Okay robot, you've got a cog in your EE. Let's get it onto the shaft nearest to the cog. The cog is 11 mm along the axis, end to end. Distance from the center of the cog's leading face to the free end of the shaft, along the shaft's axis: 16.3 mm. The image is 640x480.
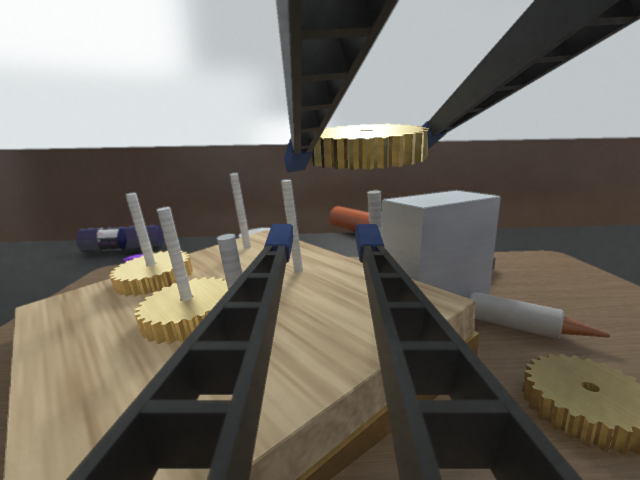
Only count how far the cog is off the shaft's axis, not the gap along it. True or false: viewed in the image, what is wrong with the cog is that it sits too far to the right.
False
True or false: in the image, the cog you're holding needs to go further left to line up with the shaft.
False
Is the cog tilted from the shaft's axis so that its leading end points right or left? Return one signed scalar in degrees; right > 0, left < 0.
-3.2
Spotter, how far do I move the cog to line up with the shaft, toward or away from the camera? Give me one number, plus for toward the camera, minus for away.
-4.2 mm
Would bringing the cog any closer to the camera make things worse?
Yes
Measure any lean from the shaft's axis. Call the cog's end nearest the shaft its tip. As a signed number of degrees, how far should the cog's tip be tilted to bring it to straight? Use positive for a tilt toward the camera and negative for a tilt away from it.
+2.9°
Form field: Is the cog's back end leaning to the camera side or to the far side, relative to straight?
The back end leans 2.9° to the camera side.
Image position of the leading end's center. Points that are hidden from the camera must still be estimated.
x=365, y=157
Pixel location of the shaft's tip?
x=374, y=192
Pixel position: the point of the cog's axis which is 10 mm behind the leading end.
x=365, y=133
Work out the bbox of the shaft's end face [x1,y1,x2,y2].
[367, 190, 380, 193]
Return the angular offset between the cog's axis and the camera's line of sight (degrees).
80.2
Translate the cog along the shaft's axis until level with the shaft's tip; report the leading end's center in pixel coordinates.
x=367, y=194
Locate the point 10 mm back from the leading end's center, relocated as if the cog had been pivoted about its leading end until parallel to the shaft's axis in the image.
x=364, y=133
